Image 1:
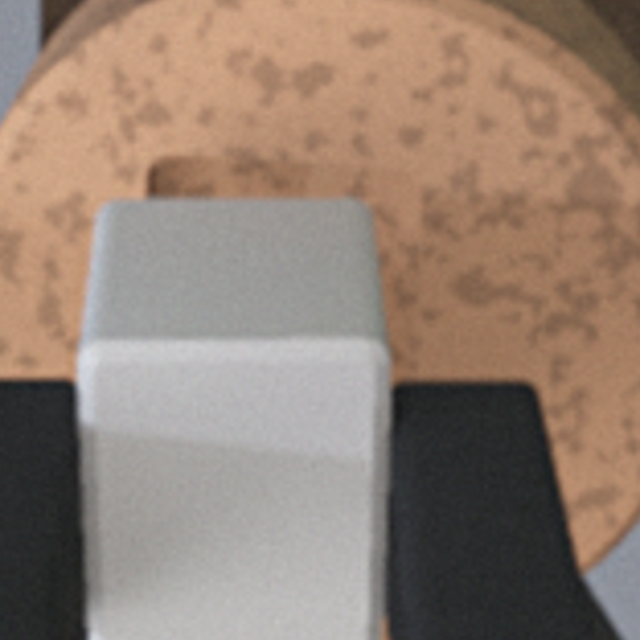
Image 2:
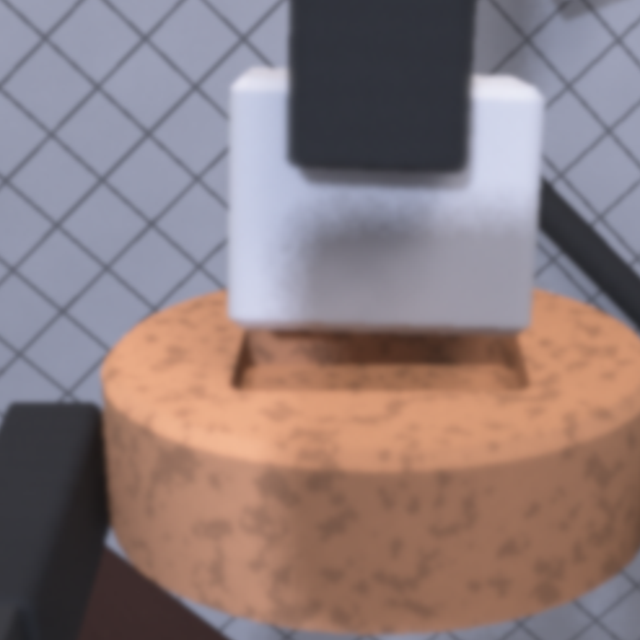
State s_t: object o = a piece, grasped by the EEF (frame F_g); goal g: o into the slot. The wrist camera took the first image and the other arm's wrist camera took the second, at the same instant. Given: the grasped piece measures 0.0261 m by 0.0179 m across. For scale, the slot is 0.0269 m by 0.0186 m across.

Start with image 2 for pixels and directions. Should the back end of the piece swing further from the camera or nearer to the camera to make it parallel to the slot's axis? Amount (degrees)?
Nearer, 5°
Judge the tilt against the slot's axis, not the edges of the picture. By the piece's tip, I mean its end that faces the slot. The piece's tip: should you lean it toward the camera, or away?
away
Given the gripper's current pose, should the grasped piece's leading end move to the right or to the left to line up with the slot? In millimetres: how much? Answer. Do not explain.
0 mm
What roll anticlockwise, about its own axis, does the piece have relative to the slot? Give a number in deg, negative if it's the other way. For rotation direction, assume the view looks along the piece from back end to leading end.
2
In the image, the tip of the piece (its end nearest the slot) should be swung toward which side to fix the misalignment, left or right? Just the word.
right
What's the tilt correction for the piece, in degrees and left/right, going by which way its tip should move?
2° right
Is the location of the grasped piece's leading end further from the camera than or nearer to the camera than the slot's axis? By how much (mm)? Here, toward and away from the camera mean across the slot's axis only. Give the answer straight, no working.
Nearer, 2 mm
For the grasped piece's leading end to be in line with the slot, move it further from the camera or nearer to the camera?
Further
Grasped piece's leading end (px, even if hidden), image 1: (235, 369)
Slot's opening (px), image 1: (277, 342)
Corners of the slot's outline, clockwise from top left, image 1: (146, 153), (425, 169), (400, 520), (142, 501)
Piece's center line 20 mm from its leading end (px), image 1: (235, 532)
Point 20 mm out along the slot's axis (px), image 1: (251, 484)
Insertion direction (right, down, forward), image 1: [0.11, -0.45, 0.89]
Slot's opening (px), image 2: (380, 356)
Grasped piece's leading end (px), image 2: (376, 311)
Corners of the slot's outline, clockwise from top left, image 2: (245, 325), (514, 325), (532, 391), (227, 391)
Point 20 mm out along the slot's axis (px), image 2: (380, 145)
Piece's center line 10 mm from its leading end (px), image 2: (380, 202)
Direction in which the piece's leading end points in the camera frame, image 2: [-0.04, 0.97, 0.25]
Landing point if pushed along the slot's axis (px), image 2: (376, 365)
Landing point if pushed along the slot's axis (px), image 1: (242, 336)
